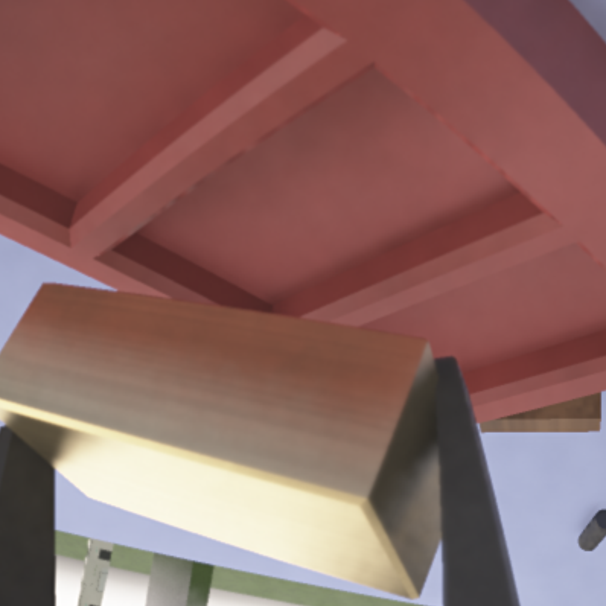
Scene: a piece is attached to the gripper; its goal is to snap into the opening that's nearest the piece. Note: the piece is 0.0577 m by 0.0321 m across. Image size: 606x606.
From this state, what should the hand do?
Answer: Swing the piece's rear end 15.5° right, pivoting on its leading end. Turn it 28.5° counterclockwise, as seen from its rear end. Shift the piece 5.3 mm right. Then push it straight in.

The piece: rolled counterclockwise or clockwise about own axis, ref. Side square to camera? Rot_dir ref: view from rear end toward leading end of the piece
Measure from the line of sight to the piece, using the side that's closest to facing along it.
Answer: Counterclockwise
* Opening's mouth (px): (308, 239)
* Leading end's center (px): (252, 370)
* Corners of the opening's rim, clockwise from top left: (108, 259), (373, 78), (544, 224), (267, 339)
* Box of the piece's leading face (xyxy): [51, 282, 460, 464]
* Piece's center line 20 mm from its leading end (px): (191, 497)
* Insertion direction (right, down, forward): [0.14, -0.92, 0.37]
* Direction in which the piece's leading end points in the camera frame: [0.40, -0.84, 0.36]
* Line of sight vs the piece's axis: 66.0°
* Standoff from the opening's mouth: 22.9 mm
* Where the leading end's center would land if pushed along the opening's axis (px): (273, 236)
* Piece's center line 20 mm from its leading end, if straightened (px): (231, 508)
